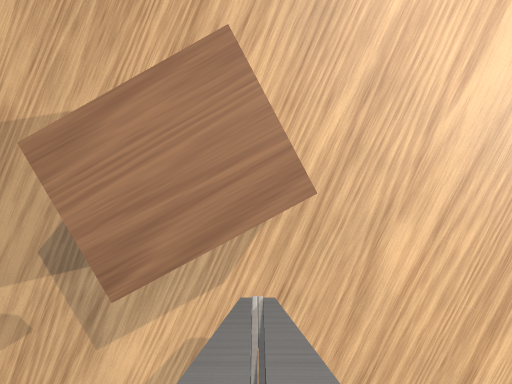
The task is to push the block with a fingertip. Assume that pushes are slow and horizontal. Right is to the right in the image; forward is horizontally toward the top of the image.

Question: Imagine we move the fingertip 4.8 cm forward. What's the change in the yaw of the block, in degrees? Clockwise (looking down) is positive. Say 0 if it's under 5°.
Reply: -31

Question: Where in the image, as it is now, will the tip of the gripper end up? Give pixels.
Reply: [256, 154]

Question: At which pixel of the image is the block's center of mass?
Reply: [191, 167]
